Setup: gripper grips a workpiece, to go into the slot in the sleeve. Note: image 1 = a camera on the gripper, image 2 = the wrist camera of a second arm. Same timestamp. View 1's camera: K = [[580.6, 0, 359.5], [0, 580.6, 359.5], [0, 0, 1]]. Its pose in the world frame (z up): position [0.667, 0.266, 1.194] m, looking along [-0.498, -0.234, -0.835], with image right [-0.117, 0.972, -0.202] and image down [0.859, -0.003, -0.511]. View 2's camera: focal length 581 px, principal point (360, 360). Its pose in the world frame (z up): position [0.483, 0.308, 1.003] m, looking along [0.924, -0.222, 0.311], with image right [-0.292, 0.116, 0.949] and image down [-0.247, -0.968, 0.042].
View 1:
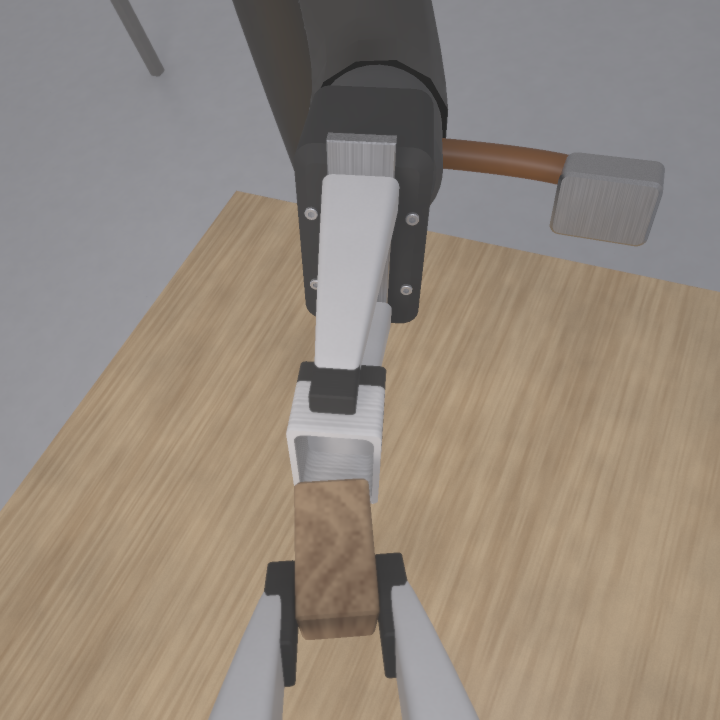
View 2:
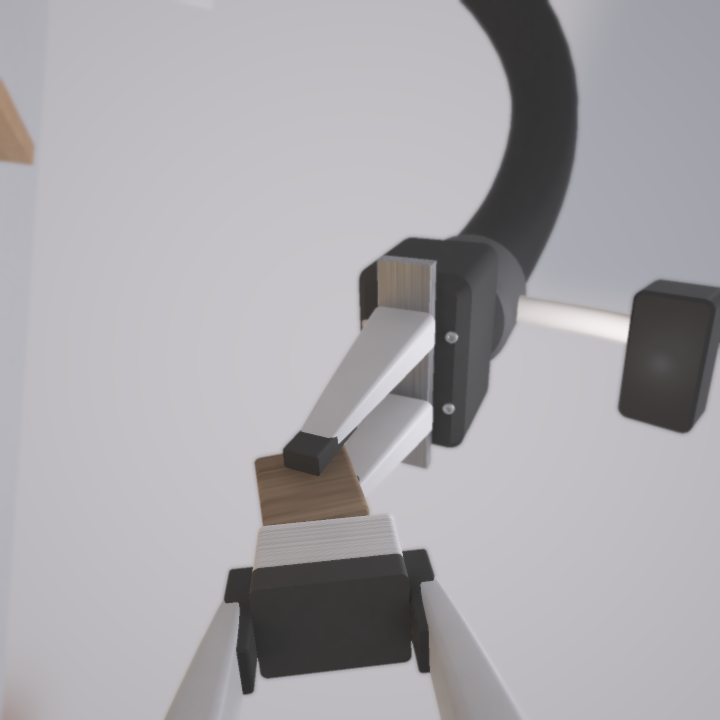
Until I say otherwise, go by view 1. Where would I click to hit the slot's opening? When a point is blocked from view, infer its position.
(335, 469)

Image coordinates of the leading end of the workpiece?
(332, 499)

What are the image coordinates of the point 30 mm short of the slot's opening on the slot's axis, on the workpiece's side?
(321, 576)

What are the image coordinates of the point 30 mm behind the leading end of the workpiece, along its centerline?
(338, 618)

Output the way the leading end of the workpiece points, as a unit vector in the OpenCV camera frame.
[-0.07, -0.83, 0.56]

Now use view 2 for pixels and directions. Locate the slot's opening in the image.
(329, 560)

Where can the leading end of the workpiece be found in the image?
(320, 542)

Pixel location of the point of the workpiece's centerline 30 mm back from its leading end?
(303, 476)

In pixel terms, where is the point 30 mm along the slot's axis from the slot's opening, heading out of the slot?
(325, 499)

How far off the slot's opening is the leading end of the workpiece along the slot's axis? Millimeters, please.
8 mm

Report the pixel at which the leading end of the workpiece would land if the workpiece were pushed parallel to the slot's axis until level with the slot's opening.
(320, 560)

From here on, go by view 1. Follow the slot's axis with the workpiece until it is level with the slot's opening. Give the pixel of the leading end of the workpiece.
(335, 474)

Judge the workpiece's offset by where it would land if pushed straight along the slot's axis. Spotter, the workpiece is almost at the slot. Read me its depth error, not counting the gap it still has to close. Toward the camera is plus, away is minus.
-2 mm

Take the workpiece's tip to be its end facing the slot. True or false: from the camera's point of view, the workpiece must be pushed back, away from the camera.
False

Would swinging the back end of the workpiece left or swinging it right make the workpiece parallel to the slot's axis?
Left

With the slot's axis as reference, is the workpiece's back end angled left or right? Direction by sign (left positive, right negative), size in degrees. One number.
-10

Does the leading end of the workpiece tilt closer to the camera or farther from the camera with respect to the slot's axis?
Closer

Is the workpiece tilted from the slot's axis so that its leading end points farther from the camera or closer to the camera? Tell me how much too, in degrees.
Closer, 8 deg

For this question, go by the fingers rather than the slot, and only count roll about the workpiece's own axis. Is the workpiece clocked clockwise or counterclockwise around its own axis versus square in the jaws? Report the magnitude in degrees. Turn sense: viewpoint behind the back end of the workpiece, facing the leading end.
Clockwise, 1 deg
